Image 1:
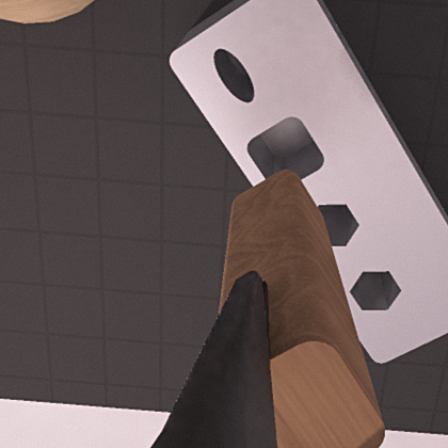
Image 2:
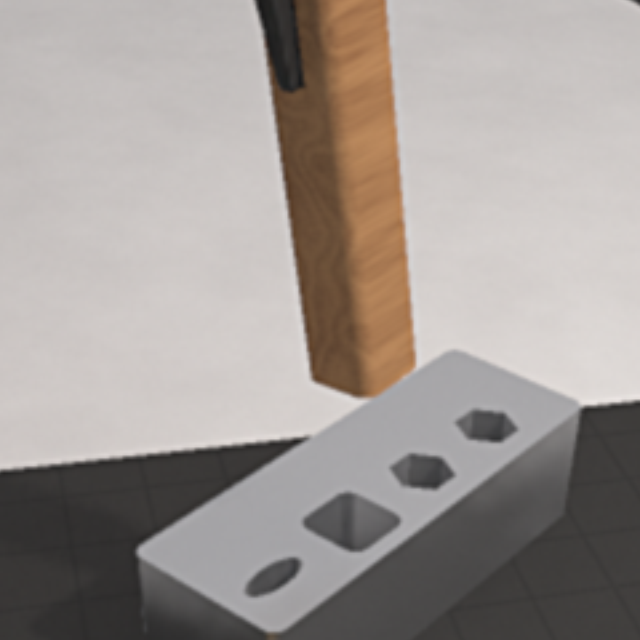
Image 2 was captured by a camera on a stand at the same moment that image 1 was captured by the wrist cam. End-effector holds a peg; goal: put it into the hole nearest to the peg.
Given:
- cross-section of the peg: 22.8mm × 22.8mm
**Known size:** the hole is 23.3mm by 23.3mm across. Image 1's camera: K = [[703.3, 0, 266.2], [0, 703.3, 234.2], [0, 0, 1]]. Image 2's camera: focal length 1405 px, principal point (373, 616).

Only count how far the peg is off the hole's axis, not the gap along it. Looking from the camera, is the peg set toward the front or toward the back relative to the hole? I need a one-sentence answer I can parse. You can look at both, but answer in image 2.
It is set toward the front.
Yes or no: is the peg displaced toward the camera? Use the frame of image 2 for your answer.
Yes
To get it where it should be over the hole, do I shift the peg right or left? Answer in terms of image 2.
left
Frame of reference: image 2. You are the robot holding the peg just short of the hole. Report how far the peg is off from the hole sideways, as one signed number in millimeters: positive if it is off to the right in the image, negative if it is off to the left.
+1.6 mm
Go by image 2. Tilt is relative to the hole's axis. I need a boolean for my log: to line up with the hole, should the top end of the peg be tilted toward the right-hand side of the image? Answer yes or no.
yes
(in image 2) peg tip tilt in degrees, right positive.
8
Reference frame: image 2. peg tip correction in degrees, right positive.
-8
